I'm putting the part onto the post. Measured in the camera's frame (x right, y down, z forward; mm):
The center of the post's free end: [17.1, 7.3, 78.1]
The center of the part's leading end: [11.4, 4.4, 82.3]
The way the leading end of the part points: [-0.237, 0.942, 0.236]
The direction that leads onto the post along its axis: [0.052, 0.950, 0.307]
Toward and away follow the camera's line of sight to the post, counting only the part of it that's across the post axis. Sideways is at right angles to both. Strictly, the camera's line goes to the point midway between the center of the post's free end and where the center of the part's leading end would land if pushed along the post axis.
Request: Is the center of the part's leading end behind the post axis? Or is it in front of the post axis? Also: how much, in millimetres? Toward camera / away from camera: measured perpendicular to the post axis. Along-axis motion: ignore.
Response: 4 mm behind
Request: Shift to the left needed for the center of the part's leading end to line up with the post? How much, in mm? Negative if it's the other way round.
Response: -6
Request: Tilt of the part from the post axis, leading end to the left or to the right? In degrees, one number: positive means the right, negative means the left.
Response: -16
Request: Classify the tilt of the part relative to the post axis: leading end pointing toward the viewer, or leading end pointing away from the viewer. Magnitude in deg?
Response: 7° toward
